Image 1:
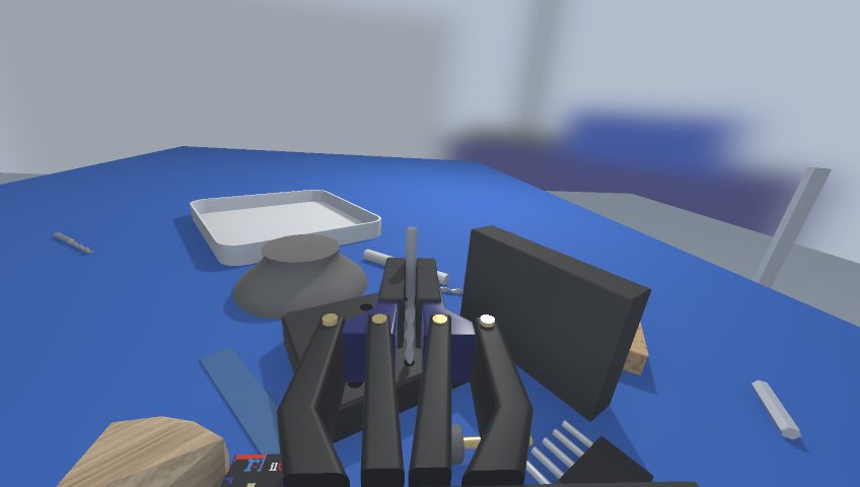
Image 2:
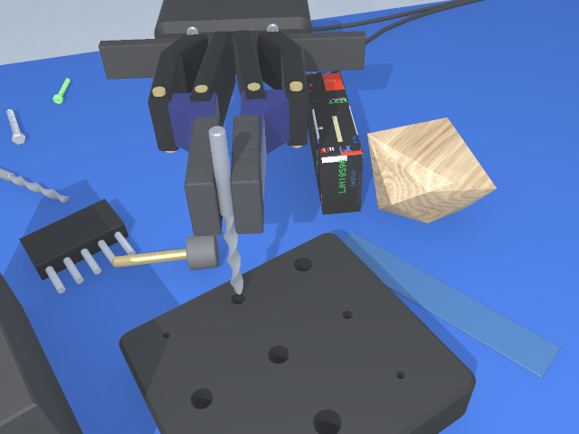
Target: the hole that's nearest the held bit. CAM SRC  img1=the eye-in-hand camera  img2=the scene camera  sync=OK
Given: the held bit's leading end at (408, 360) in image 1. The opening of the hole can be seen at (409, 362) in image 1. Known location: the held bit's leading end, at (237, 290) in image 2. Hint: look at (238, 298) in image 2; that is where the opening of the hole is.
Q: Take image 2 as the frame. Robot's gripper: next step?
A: Tilt the held bit's top 2° left, pivoting on its bottom. Shift the held bit 1.7 mm towards the camera. Then push it straight in.
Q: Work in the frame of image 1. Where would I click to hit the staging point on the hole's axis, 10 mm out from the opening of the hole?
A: (410, 346)
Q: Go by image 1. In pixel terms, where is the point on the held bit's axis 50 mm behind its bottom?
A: (410, 271)
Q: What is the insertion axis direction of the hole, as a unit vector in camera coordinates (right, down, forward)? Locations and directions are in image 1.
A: [-0.08, 0.93, 0.36]
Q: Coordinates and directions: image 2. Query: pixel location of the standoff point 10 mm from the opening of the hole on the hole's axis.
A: (234, 280)
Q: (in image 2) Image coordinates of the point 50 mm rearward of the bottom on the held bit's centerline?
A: (224, 186)
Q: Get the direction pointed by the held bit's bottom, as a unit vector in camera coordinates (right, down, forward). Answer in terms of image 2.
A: [0.02, 0.72, 0.69]
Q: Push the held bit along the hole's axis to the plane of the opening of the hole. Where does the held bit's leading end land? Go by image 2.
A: (238, 294)
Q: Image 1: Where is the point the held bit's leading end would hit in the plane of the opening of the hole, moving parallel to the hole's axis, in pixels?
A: (408, 364)
